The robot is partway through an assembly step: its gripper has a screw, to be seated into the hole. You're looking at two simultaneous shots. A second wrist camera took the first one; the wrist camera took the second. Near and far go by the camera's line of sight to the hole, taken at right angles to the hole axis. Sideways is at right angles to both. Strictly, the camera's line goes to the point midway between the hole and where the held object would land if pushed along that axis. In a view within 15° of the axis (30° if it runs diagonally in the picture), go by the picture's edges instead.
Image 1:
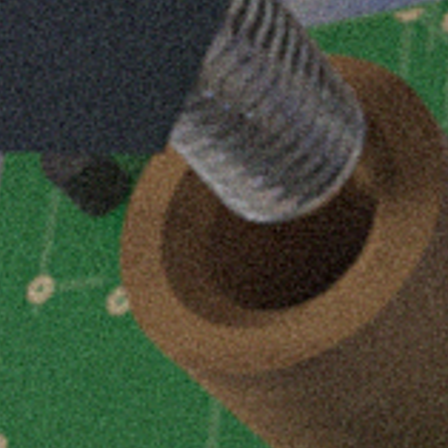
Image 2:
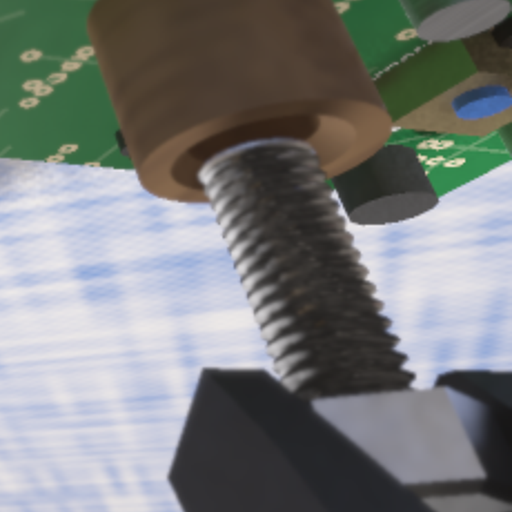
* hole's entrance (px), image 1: [274, 211]
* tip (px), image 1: [293, 153]
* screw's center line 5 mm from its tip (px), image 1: [248, 100]
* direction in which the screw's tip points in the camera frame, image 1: [0.54, 0.29, 0.79]
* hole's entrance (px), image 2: [260, 155]
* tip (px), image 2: [254, 160]
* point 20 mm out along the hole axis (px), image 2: [364, 404]
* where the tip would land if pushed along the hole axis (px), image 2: [248, 144]
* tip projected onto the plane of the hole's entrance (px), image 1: [305, 167]

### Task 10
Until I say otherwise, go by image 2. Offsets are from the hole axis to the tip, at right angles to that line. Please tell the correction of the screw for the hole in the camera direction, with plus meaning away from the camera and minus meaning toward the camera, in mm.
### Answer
+3 mm

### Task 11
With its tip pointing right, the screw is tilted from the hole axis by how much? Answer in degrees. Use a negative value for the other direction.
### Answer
0

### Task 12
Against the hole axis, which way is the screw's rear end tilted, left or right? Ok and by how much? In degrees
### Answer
0 degrees

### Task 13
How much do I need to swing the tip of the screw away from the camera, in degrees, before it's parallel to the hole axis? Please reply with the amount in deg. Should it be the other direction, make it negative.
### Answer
0

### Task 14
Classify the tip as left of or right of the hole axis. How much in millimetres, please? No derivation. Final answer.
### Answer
left, 1 mm
